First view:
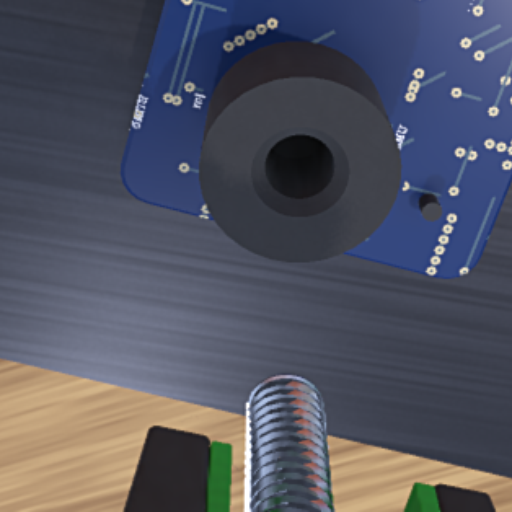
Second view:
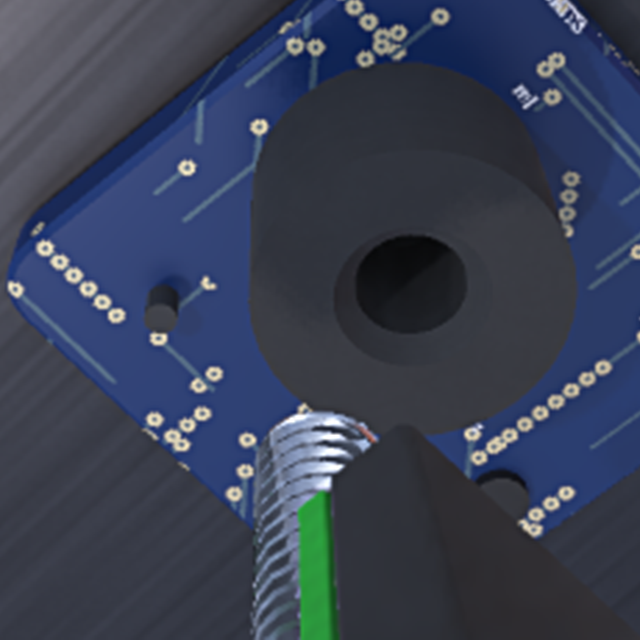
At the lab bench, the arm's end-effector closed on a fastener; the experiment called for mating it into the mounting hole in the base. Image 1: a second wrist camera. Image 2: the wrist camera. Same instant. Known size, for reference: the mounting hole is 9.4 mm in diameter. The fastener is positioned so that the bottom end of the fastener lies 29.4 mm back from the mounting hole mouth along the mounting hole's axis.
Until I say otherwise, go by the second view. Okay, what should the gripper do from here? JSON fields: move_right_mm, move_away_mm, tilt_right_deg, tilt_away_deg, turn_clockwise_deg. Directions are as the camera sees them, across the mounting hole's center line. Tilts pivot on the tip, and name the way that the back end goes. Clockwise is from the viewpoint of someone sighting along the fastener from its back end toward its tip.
{"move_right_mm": 7.7, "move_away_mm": 9.6, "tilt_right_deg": 0, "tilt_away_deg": 0, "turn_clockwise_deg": 0}
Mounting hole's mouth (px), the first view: [300, 172]
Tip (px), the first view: [285, 403]
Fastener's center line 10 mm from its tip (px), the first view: [288, 479]
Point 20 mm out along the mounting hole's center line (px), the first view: [308, 252]
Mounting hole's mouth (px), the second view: [413, 297]
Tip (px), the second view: [319, 461]
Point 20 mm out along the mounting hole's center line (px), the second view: [439, 470]
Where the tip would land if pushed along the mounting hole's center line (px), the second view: [308, 203]
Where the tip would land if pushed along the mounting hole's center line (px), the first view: [279, 253]
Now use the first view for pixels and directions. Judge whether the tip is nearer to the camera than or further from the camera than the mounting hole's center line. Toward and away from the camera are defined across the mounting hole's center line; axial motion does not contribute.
Further
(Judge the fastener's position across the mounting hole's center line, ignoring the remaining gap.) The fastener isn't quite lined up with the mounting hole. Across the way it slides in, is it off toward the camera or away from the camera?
away
